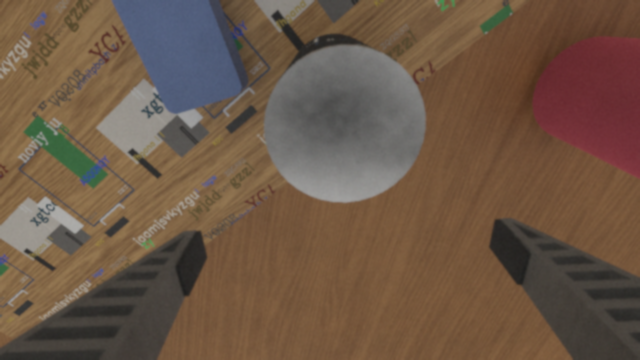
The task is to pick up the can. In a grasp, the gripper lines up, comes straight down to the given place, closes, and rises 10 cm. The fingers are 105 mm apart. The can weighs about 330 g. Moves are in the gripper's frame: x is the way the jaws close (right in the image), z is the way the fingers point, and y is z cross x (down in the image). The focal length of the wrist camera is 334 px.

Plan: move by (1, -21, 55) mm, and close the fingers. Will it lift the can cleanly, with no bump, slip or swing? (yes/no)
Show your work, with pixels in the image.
Open fingertips: (232, 140) and (448, 131)
Their height above the table: 98 mm
Way in: clear.
The fingers overlap it by 24 mm from their tips.
Width at the pads: 65 mm
Once gripped, the pads press on it about 5° from head-on.
Weight: about 330 g
Center of mass: (337, 99), 10 mm horizontally from the middle of where it's gripped
The pads can hold that.
Answer: yes

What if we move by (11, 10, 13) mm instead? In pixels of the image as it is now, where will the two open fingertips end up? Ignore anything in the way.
(244, 242) and (498, 232)

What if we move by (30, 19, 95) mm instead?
(301, 177) and (464, 170)

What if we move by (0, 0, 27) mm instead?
(223, 207) and (462, 197)

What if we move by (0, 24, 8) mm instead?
(221, 278) and (472, 269)

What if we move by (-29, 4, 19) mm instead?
(152, 226) and (398, 217)

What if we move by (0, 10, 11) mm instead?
(217, 246) and (474, 236)
